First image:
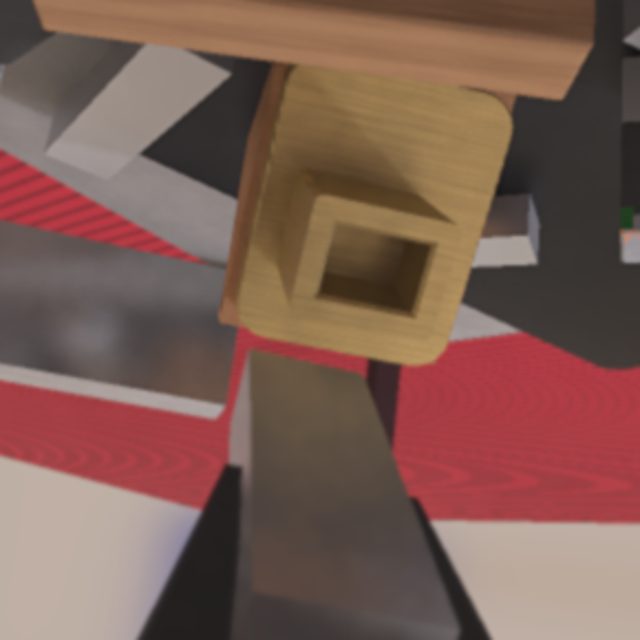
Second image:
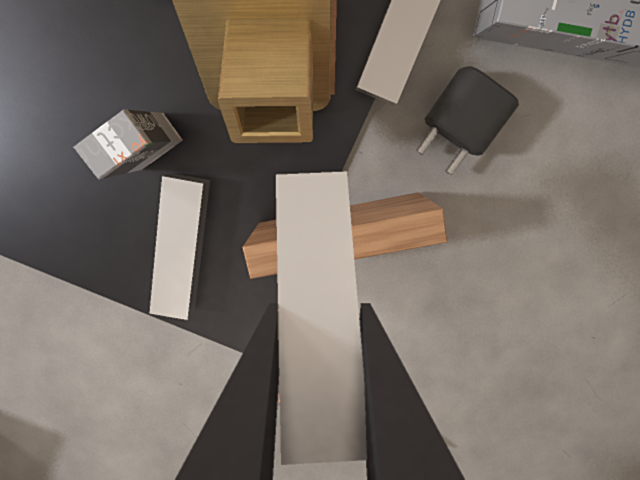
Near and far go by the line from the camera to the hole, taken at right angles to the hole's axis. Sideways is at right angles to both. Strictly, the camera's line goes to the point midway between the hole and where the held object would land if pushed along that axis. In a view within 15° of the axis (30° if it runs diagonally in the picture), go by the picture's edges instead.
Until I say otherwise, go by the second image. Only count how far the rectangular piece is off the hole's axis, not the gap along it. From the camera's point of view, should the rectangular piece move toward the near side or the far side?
Toward the far side.
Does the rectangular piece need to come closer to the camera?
No.
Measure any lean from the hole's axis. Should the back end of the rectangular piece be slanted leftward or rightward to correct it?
It should be slanted leftward.
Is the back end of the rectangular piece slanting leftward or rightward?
It slants rightward.
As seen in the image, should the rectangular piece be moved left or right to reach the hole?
Left
